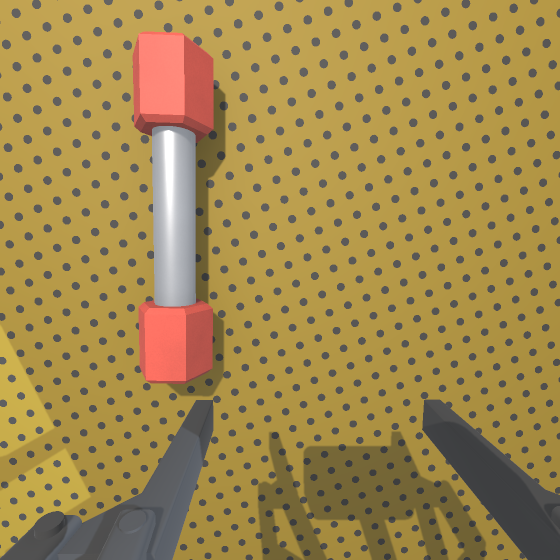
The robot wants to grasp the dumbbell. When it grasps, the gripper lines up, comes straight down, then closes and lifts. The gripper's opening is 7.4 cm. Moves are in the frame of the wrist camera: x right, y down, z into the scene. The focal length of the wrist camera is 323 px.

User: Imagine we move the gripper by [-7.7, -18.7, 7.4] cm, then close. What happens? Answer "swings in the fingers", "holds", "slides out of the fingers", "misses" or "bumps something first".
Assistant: misses

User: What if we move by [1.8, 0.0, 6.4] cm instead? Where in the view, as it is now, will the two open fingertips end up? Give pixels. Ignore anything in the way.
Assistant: [271, 366] and [405, 366]

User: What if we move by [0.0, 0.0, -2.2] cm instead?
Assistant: [197, 448] and [456, 446]

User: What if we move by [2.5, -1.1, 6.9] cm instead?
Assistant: [282, 344] and [412, 345]

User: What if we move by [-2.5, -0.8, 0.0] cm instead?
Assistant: [141, 392] and [352, 392]
